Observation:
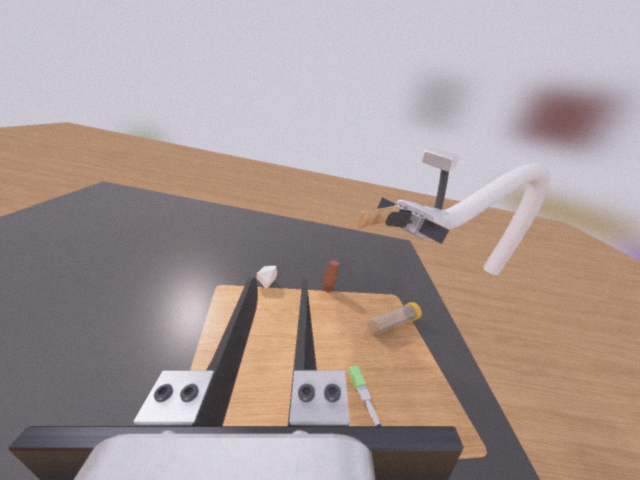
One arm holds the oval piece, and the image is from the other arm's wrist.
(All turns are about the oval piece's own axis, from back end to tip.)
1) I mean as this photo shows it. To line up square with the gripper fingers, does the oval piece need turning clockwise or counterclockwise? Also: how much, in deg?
5° counterclockwise

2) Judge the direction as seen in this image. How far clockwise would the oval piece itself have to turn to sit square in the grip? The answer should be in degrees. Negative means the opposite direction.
-5
